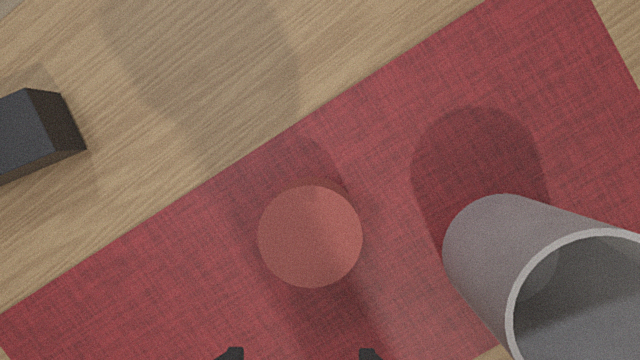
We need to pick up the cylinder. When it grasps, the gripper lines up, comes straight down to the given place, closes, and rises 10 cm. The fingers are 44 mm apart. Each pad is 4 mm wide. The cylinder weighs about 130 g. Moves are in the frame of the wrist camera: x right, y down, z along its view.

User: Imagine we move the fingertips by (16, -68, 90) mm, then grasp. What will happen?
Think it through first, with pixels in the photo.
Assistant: Open fingertips: (298, 178) and (369, 178)
Their height above the table: 31 mm
Way in: a finger hits the cylinder at (295, 187).
Answer: A finger hits the cylinder on the way in.

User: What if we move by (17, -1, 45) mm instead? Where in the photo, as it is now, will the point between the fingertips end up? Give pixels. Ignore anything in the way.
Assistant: (338, 311)

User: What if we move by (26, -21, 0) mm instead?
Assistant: (367, 299)

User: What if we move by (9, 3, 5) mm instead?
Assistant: (324, 356)

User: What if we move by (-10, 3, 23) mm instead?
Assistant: (281, 336)
